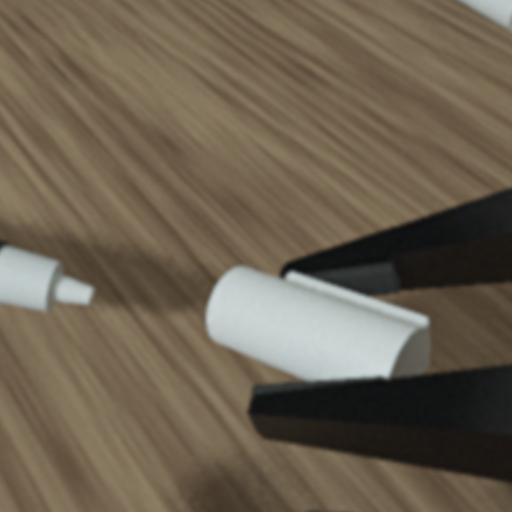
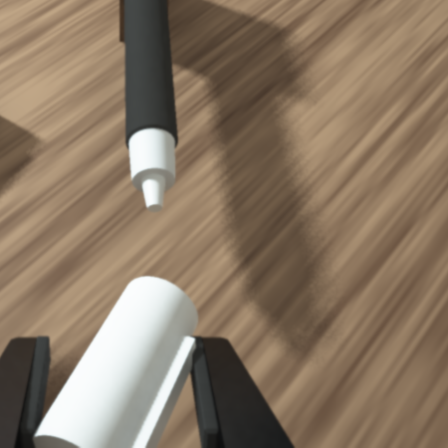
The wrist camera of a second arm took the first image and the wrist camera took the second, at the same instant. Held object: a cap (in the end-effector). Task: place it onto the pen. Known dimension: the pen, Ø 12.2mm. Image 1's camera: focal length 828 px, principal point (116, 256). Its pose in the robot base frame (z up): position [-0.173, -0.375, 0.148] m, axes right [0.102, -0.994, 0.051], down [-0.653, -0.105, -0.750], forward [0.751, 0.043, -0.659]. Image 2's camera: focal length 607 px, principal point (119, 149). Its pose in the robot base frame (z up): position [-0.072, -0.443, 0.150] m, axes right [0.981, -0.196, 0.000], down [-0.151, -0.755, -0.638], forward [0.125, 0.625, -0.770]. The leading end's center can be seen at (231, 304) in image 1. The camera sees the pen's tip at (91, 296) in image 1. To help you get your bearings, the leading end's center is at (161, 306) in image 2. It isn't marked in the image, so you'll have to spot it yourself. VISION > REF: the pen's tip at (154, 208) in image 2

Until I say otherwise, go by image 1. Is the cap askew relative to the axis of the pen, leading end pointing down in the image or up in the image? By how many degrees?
7° up

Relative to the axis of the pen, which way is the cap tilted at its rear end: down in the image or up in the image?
Down

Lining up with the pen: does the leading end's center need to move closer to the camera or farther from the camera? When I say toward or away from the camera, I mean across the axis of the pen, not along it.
Farther

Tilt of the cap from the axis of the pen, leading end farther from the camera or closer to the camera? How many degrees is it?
30° farther
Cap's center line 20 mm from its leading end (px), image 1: (318, 338)
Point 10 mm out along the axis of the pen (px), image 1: (136, 307)
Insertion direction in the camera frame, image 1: [-0.95, -0.23, 0.19]
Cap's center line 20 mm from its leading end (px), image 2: (119, 383)
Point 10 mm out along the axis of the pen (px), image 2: (156, 243)
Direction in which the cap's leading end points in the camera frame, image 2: [0.43, -0.50, 0.75]
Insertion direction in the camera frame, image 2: [0.00, -0.77, 0.64]
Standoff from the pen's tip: 29.3 mm
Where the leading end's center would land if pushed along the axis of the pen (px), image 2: (156, 190)
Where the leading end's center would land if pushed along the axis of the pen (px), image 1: (92, 270)
